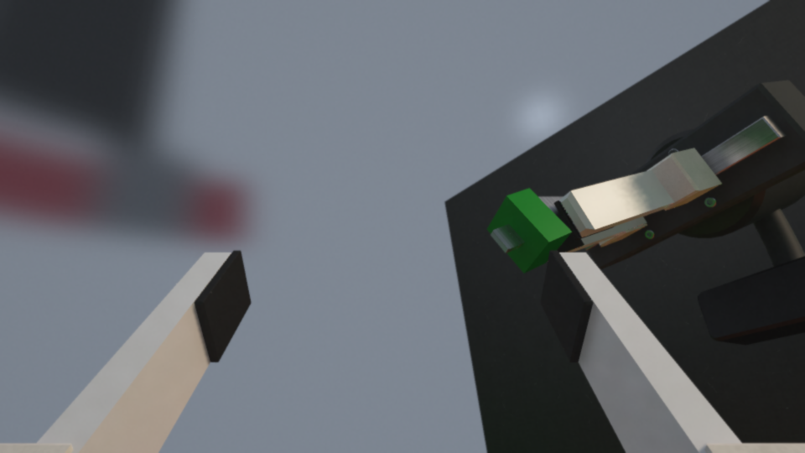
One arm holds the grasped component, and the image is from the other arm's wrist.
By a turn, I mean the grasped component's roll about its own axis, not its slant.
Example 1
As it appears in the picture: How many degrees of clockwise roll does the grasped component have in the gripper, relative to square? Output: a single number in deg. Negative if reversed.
-13
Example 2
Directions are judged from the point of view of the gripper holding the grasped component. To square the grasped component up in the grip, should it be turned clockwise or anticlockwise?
anticlockwise
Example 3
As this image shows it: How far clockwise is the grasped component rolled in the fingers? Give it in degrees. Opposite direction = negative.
-13
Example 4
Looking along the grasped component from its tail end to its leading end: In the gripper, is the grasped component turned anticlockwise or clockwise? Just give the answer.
clockwise
